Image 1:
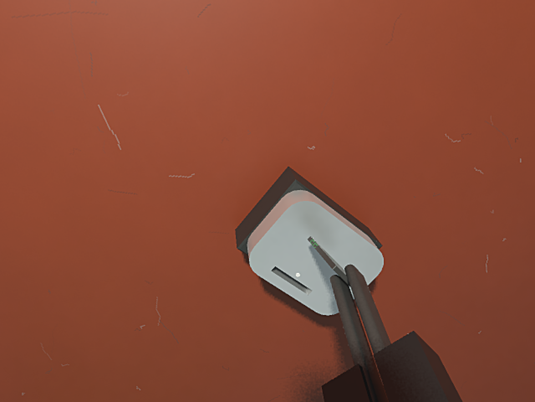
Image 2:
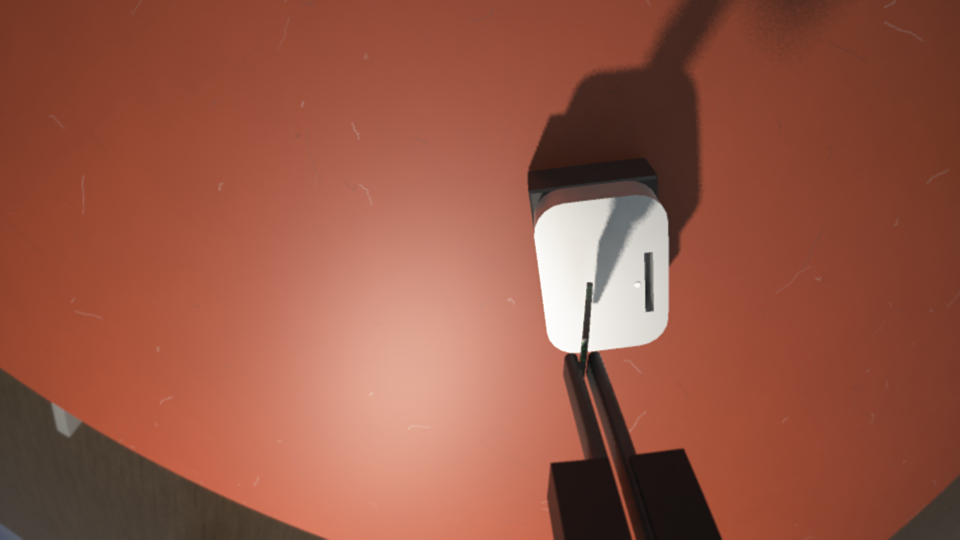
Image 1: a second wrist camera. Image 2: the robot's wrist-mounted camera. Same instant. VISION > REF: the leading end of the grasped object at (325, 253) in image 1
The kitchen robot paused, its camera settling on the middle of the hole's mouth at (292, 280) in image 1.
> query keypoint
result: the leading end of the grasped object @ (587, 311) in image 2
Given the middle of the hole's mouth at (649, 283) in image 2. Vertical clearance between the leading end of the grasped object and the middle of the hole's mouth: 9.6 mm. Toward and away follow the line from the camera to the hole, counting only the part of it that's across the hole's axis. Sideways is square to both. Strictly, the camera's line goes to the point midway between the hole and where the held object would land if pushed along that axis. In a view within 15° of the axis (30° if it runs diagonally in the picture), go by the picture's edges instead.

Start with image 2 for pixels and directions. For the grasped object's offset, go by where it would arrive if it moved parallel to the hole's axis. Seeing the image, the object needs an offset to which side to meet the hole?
The right

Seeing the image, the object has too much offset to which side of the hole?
The left

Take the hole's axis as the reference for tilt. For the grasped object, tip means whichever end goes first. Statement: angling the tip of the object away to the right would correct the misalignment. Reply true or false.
false

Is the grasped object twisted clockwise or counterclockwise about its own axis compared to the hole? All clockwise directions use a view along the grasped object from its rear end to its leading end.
clockwise

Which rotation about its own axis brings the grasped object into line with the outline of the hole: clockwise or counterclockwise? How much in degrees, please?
9° counterclockwise
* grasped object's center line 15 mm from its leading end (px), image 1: (336, 267)
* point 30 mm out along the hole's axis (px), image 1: (303, 319)
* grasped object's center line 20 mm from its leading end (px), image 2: (584, 346)
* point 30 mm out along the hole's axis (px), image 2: (667, 330)
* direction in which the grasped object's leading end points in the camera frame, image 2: [0.22, -0.49, 0.84]
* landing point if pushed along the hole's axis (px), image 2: (584, 296)
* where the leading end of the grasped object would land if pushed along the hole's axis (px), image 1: (320, 244)
